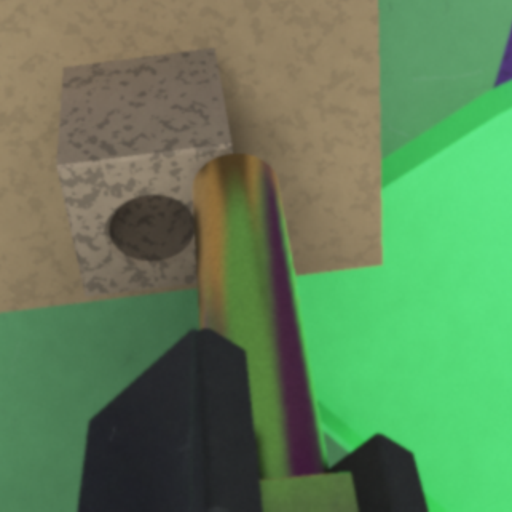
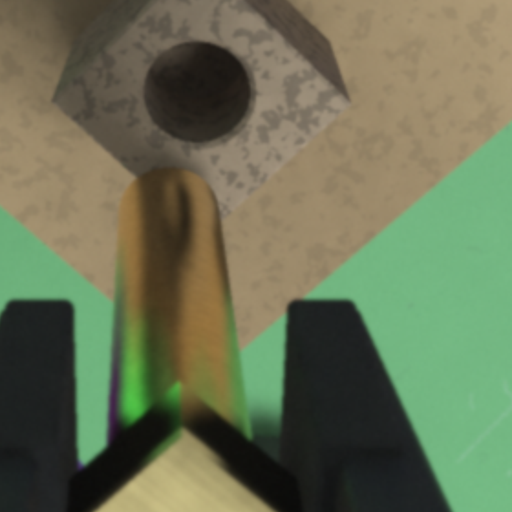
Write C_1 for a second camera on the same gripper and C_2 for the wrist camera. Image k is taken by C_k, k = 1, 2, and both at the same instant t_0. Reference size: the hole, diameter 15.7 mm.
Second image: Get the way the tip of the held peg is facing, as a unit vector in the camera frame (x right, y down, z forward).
[0.00, -0.37, 0.93]
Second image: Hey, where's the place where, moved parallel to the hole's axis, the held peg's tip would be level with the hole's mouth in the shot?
(169, 206)
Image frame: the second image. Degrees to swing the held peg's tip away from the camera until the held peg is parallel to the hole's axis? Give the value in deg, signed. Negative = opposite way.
0
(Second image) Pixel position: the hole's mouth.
(196, 94)
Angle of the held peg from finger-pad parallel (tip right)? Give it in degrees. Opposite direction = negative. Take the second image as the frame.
0
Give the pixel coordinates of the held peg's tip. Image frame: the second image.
(168, 214)
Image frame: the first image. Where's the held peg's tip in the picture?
(235, 189)
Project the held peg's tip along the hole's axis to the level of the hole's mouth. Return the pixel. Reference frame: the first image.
(233, 179)
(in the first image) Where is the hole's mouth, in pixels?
(152, 231)
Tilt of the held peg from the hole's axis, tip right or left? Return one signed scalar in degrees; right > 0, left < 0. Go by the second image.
-3
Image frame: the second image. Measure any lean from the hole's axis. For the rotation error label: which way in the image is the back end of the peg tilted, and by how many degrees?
Right, 3°
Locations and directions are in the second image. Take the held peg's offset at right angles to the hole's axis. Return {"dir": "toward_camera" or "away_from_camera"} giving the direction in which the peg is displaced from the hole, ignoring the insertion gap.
{"dir": "away_from_camera"}
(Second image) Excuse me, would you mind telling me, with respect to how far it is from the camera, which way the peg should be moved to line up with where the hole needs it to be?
Nearer the camera
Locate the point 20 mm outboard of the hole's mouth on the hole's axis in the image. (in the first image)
(157, 314)
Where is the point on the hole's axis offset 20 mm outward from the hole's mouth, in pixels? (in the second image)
(195, 145)
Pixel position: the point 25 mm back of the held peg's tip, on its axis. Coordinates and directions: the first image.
(247, 291)
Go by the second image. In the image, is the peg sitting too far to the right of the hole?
No
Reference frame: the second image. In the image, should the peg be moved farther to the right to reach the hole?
Yes
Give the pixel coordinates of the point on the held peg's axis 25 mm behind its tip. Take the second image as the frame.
(172, 295)
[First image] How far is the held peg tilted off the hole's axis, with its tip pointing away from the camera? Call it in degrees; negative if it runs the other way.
2
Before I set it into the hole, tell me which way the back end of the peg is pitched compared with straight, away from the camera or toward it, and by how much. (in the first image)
Toward the camera by 2°
